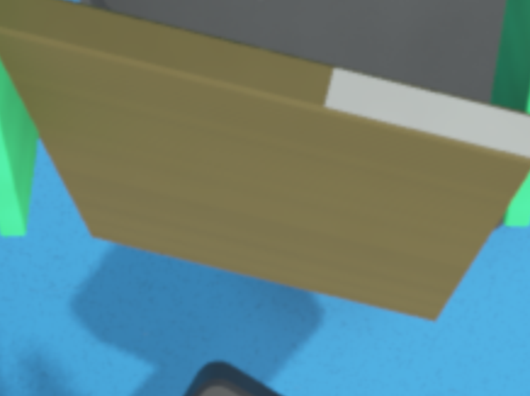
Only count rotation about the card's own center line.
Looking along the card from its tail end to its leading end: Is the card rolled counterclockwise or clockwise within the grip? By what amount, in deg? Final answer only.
15° clockwise
